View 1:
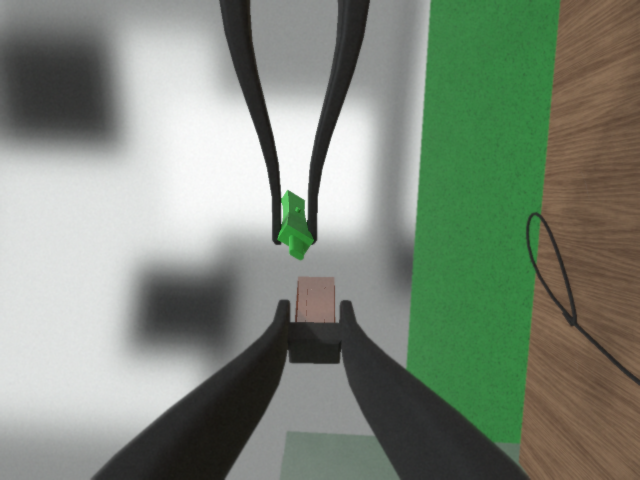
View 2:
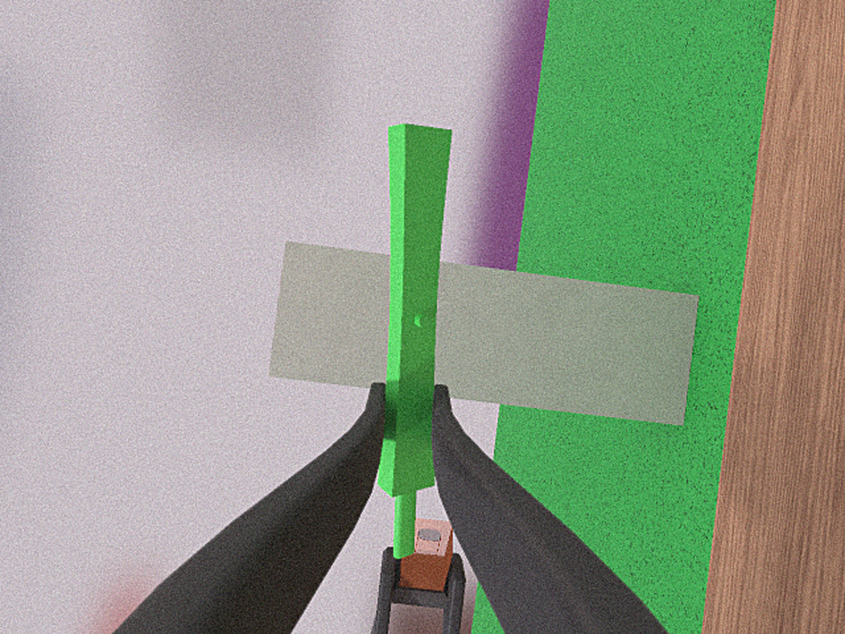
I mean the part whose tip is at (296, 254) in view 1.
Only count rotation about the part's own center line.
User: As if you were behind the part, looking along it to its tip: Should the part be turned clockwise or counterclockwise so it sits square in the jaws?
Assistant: clockwise
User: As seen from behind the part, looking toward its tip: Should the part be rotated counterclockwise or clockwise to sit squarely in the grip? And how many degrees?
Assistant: clockwise, 32°
